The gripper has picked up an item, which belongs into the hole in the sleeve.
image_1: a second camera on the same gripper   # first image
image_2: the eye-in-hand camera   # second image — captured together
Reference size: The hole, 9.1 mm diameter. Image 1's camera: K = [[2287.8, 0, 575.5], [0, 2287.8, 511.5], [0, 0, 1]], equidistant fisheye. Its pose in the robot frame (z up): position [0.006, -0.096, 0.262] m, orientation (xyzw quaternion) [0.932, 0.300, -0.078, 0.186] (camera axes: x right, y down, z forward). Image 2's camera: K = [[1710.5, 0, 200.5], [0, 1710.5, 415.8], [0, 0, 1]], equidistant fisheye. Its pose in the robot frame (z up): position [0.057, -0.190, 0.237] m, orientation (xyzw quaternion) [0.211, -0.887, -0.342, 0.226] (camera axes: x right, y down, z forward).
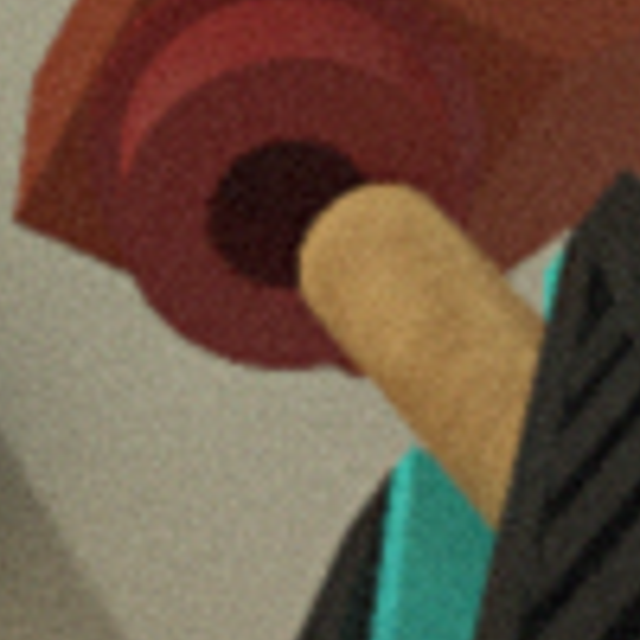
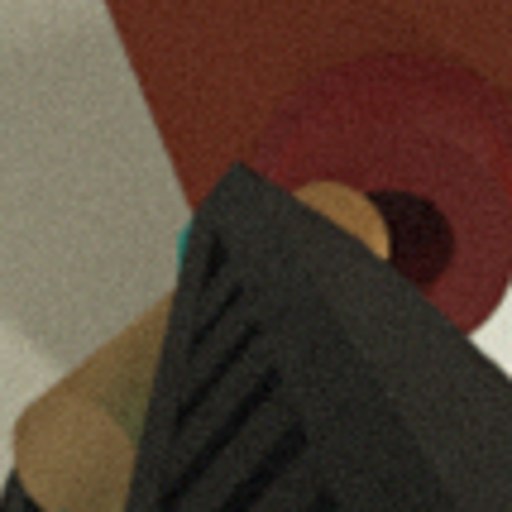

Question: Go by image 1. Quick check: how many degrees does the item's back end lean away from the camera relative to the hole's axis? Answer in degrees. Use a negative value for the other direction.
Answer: +4
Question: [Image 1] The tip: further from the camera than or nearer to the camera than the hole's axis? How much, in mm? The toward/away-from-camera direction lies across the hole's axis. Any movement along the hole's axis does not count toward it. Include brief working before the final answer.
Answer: Image 1: tip at (373, 257), hole at (293, 219)
Image 2: tip at (332, 238), hole at (390, 246)
Let g be the gap along the axis, d the offset away from image 1's camera, and s the offset to the right in image 1
s ≈ 4.0 mm
In image 1 it looks 2.6 mm out along the axis: 0.44 g + 0.9 d - 0.03 s = 2.6
In image 2 it looks 0.1 mm out along the axis: 0.43 g - 0.89 d + 0.14 s = 0.1
Solving: g = 2.6 mm, d = 1.8 mm
Answer: further, 1.8 mm
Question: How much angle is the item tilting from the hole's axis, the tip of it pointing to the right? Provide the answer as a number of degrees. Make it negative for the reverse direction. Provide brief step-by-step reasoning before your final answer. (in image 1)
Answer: Tip at (373, 257)
10 mm back along its center line: (449, 342)
If it were straight, that would be at (389, 346)
The difference has a component of 60.2 px to the right
At about 19.73 px/mm, that's 60.2 / 19.73 = 3.1 mm
Its back end leans asin(3.1 / 10) = 18° that way, so its tip points to the left
Answer: -18
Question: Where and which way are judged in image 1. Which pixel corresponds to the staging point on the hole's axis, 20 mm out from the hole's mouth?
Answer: (315, 403)
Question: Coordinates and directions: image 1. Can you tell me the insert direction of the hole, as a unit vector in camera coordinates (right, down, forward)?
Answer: [-0.16, -0.54, 0.82]
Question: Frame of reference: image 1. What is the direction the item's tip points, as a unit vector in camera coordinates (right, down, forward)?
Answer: [-0.46, -0.52, 0.72]
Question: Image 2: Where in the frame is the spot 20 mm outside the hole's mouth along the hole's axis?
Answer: (370, 379)
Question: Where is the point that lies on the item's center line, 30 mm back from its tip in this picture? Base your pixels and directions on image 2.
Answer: (131, 416)
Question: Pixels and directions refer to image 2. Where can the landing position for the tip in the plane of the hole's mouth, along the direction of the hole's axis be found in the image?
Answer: (335, 224)
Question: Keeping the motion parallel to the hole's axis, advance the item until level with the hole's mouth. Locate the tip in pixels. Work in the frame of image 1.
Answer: (369, 237)
